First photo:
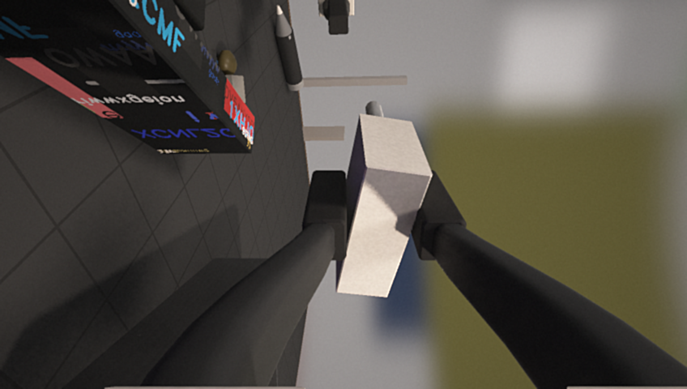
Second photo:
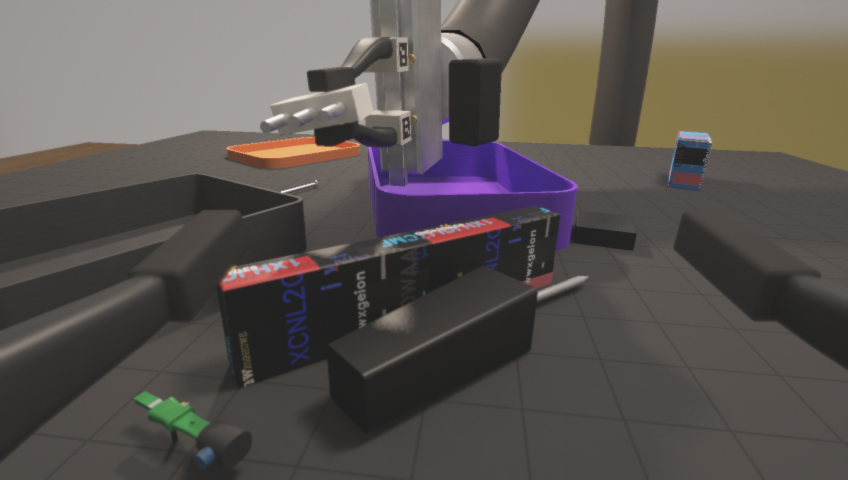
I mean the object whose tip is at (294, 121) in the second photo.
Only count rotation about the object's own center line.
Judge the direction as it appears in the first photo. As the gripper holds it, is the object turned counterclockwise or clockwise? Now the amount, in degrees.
clockwise, 10°

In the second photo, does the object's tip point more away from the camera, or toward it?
toward

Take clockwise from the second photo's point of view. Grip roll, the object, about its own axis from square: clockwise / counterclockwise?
counterclockwise

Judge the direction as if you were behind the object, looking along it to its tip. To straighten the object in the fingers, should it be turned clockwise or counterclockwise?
counterclockwise
